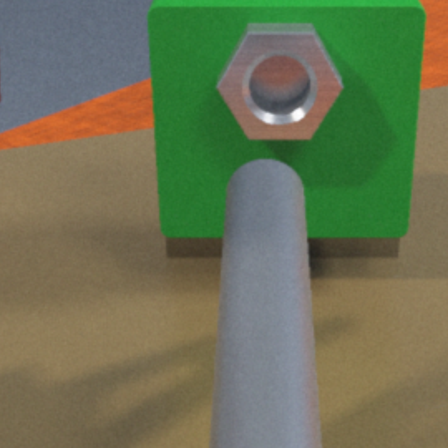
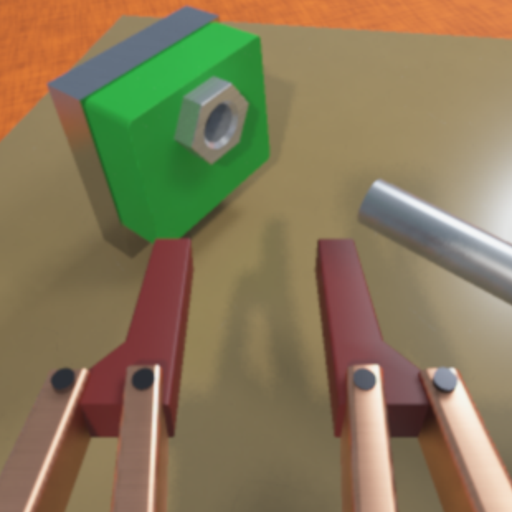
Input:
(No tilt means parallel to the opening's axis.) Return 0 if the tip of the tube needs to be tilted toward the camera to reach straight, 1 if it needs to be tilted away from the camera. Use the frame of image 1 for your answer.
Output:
1

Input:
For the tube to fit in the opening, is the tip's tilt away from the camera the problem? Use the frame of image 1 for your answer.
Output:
No

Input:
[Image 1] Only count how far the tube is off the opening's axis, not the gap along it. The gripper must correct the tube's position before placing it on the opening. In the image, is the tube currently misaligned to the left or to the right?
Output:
To the left
